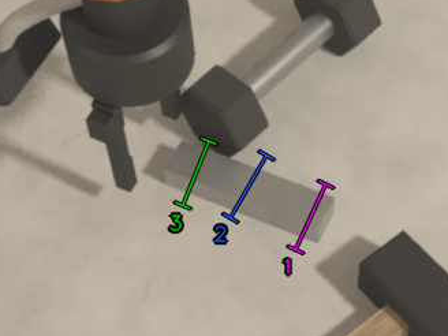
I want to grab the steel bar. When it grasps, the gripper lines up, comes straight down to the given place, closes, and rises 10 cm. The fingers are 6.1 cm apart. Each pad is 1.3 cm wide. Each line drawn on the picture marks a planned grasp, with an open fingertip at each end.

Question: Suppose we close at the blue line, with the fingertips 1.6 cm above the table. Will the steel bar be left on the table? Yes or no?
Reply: No
